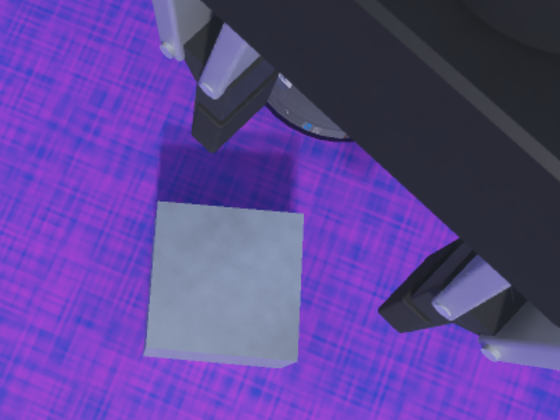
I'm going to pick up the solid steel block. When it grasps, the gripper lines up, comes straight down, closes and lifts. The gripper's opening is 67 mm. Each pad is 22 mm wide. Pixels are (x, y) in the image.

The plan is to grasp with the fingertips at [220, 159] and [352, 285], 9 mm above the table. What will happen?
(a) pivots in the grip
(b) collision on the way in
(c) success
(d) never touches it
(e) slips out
e
